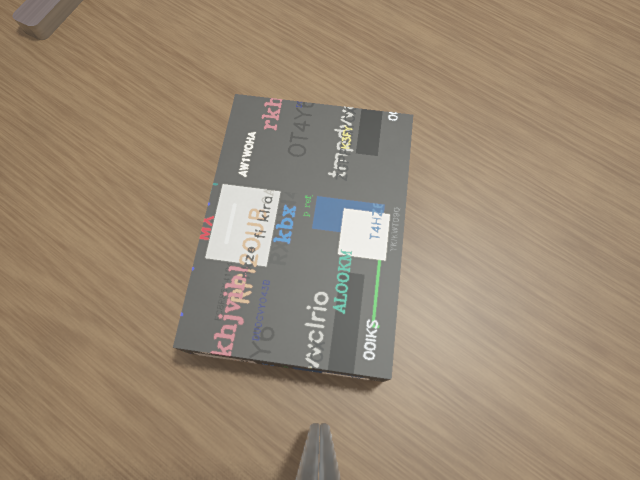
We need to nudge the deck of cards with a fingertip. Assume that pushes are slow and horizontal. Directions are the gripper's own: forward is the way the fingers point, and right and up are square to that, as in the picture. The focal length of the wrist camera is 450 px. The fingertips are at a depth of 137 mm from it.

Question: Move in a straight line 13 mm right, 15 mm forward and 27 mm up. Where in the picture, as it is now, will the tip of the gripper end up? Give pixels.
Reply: (361, 330)

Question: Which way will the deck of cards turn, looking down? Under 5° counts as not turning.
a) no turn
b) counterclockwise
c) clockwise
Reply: b
